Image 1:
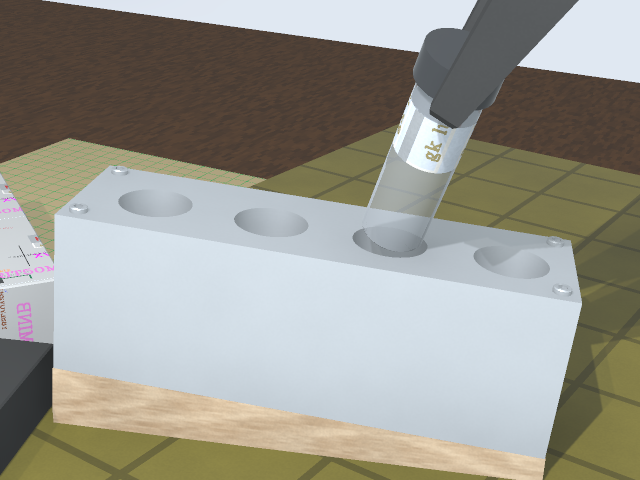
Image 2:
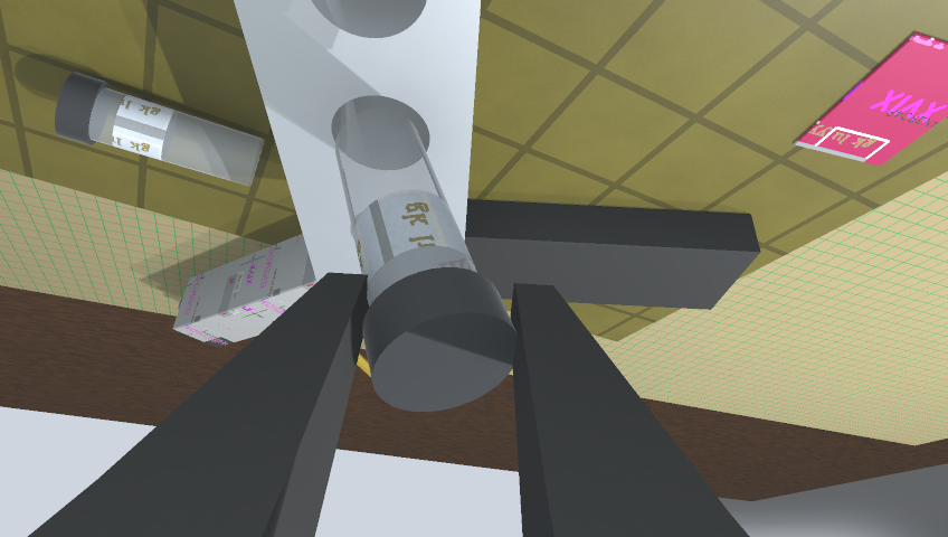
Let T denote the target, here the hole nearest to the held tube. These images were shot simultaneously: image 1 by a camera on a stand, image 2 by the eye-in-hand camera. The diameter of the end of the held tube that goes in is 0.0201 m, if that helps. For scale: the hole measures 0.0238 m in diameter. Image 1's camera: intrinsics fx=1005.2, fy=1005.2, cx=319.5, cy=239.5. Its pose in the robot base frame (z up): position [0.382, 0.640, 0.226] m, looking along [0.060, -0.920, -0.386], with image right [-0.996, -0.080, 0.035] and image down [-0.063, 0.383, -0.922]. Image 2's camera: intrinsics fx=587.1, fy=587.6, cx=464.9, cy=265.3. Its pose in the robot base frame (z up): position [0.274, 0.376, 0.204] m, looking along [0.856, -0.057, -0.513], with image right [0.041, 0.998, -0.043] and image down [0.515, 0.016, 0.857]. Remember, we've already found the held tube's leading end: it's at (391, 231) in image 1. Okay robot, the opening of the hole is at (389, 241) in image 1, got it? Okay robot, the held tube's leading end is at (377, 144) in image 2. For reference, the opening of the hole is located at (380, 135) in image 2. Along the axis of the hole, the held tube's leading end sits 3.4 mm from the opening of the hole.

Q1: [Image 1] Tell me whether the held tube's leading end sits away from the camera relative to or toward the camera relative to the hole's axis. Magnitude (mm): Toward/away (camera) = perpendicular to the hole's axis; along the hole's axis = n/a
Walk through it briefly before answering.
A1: Image 1: tip at (391, 231), hole at (389, 241)
Image 2: tip at (377, 144), hole at (380, 135)
Let g be the gap along the axis, d the offset away from image 1's camera, and s the offset to the right in image 1
s ≈ 0.1 mm
In image 1 it looks 3.3 mm out along the axis: 0.92 g + 0.39 d = 3.3
In image 2 it looks -0.4 mm across the axis (right is positive): -0.97 d - 0.24 s = -0.4
Solving: g = 3.4 mm, d = 0.4 mm
Final answer: 0.4 mm away
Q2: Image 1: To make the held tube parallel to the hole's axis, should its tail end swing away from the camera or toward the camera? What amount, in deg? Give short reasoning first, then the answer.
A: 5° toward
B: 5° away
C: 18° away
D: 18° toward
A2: If it were straight, the held tube would be seen about 68° from end-on
It's seen about 50° from end-on
Its tail end leans 68 - 50 = 18° toward the camera, so its tip points away from the camera
Final answer: C
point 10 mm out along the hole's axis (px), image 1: (394, 212)
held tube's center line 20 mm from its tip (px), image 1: (411, 184)
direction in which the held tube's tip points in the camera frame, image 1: [-0.25, 0.70, 0.66]
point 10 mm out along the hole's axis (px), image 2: (375, 165)
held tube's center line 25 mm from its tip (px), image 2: (397, 206)
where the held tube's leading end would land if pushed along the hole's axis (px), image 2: (379, 135)
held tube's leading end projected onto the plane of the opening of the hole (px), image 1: (390, 241)
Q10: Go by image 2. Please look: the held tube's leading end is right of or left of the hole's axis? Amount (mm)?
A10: 0.4 mm left
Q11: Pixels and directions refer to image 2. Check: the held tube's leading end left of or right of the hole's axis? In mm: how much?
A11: 0.4 mm left
